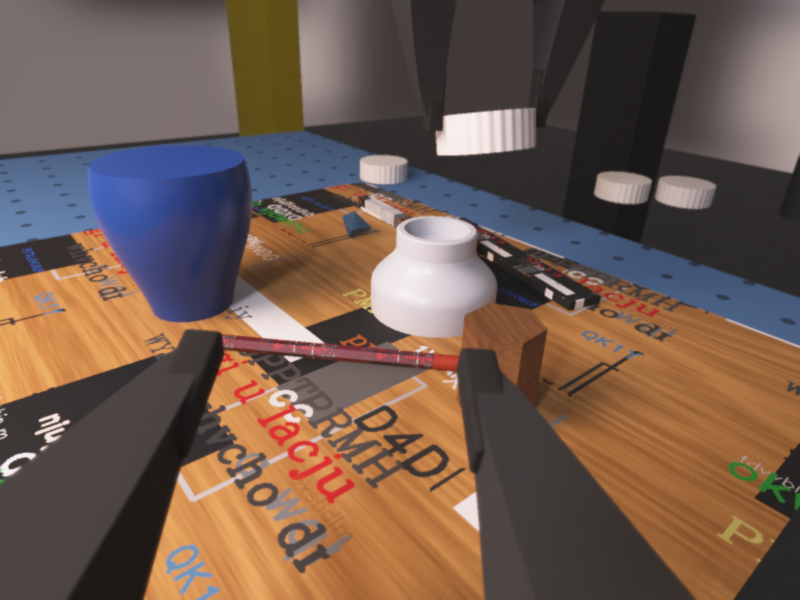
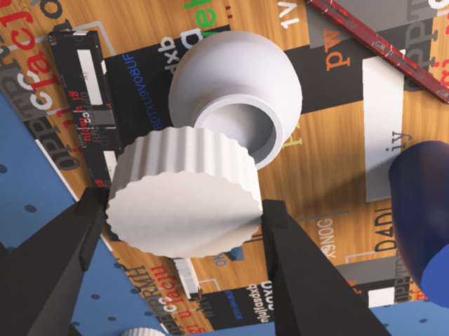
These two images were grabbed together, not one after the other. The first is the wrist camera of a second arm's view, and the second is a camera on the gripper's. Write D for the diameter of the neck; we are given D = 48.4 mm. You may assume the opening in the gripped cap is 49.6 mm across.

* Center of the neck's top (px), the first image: [437, 228]
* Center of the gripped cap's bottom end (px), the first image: [486, 150]
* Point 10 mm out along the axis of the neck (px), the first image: [438, 212]
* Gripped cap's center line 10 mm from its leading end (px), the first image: [485, 131]
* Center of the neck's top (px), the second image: [237, 138]
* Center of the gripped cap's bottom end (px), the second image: [187, 178]
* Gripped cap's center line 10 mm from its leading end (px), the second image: [186, 199]
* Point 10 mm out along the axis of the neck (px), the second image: [238, 148]
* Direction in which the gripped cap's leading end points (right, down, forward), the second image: [-0.05, -0.74, 0.67]
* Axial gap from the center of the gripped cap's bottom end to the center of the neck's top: 47.1 mm
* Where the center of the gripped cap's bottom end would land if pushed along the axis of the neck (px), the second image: [193, 120]
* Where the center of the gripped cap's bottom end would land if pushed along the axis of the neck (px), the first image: [478, 230]

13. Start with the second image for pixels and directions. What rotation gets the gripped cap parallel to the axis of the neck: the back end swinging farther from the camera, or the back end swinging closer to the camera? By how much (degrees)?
12° closer

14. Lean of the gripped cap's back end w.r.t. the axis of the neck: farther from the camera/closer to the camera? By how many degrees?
12° farther

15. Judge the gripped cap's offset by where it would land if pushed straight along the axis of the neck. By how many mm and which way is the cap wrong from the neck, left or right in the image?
22.3 mm left

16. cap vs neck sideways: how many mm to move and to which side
22.3 mm, right

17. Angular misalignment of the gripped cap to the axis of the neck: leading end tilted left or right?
Left

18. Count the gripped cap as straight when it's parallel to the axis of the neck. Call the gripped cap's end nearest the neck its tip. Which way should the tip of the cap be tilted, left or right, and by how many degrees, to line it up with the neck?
Right, 2 degrees

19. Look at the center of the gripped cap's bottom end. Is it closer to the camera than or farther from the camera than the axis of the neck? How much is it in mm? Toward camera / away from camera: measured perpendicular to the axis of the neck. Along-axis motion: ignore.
10.3 mm closer

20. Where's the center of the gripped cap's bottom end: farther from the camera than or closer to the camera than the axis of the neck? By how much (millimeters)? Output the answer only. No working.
10.3 mm closer
